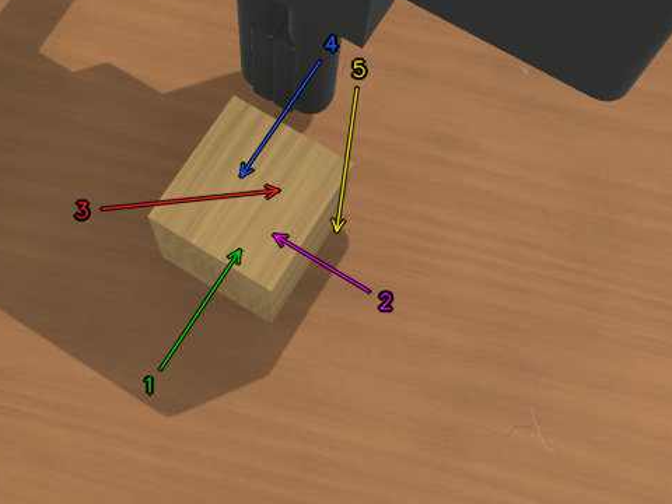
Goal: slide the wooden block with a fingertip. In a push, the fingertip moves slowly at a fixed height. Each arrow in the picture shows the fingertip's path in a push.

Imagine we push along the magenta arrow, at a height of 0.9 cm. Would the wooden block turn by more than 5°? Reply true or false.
false
